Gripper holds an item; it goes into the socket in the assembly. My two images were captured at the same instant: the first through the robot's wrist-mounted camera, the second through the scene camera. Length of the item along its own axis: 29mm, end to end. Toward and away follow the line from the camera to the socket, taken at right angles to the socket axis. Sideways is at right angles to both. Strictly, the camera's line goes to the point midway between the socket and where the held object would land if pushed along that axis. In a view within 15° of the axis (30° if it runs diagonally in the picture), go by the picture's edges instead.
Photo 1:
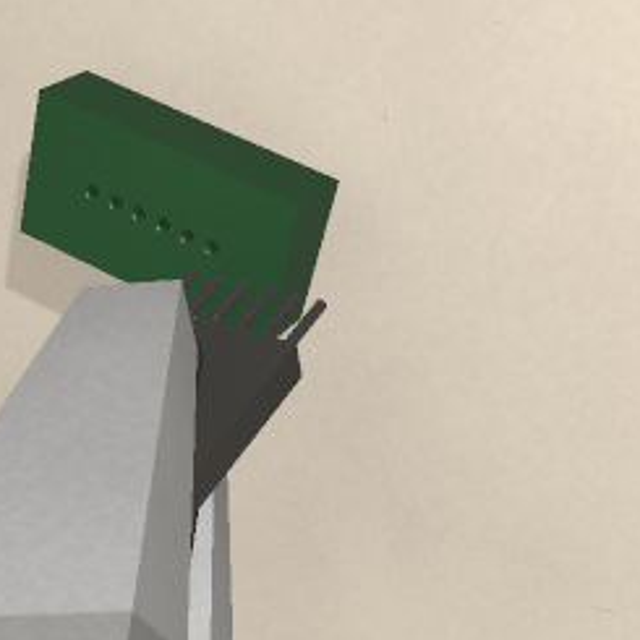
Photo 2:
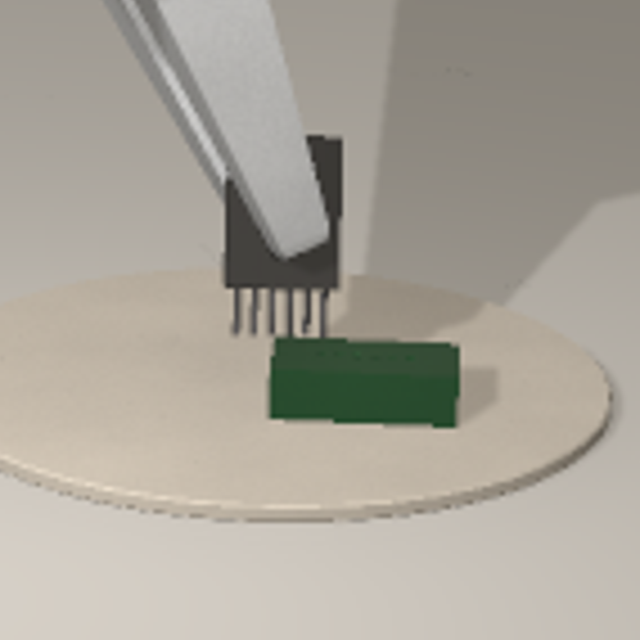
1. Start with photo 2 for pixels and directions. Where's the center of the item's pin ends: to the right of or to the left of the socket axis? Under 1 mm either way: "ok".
left
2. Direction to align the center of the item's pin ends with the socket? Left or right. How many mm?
right, 12.3 mm
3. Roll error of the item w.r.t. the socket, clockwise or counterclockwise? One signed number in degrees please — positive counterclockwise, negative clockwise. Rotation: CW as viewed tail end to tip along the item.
14
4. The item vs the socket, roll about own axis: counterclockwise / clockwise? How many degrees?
counterclockwise, 14°
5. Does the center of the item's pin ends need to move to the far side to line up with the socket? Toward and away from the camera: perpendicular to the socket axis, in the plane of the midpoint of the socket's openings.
no
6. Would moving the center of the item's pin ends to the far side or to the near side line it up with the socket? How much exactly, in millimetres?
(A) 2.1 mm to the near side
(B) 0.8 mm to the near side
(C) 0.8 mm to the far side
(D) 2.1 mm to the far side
B
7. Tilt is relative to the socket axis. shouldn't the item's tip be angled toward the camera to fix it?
no
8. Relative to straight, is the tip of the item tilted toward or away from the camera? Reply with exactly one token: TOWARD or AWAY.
TOWARD
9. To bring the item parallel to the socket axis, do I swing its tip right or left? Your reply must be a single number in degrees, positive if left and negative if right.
0
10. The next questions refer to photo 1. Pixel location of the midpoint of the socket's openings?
(151, 219)
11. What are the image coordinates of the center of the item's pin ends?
(256, 288)
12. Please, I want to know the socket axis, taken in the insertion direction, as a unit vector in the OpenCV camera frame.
[0.51, -0.46, 0.73]
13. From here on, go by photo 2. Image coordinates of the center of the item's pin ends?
(279, 335)
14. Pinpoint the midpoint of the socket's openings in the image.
(365, 356)
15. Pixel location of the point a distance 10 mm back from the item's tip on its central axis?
(281, 265)
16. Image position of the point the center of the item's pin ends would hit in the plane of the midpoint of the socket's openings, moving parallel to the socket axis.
(279, 351)
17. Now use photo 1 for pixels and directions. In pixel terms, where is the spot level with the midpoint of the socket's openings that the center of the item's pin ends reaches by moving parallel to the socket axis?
(269, 279)
